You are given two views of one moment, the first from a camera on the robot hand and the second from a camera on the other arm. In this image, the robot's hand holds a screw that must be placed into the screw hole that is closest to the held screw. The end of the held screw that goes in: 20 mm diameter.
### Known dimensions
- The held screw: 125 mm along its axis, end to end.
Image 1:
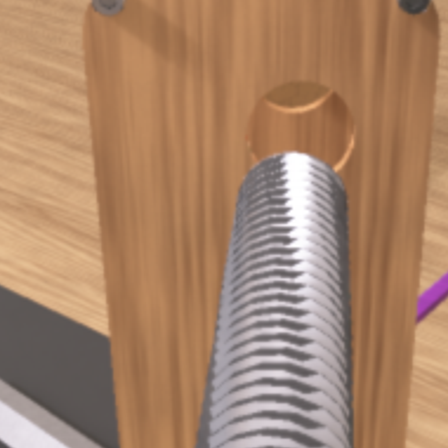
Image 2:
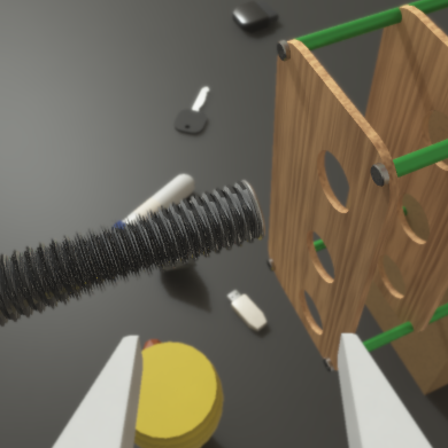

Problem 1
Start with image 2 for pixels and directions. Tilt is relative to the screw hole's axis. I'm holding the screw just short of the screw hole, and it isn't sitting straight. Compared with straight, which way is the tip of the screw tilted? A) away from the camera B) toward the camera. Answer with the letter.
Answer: B
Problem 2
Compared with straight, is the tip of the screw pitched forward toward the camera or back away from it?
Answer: The tip is pitched forward toward the camera.
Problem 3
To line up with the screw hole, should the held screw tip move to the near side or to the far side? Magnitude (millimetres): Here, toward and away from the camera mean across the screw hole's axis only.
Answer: 3 mm to the near side
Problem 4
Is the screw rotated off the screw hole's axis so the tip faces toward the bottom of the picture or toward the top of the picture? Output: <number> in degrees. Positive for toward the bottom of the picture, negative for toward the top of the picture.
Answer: +3
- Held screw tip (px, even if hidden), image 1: (292, 202)
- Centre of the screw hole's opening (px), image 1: (300, 134)
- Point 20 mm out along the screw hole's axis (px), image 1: (304, 175)
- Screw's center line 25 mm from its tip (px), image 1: (287, 268)
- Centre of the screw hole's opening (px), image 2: (333, 181)
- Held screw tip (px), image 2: (254, 209)
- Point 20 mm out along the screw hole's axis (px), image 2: (276, 203)
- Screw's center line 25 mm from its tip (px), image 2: (176, 234)
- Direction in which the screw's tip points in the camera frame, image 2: [0.93, -0.30, 0.22]
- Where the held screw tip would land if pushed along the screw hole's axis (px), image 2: (328, 181)
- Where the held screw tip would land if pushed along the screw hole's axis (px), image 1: (287, 146)
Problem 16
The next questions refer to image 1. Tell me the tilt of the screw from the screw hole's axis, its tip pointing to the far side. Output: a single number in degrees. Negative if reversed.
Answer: 0
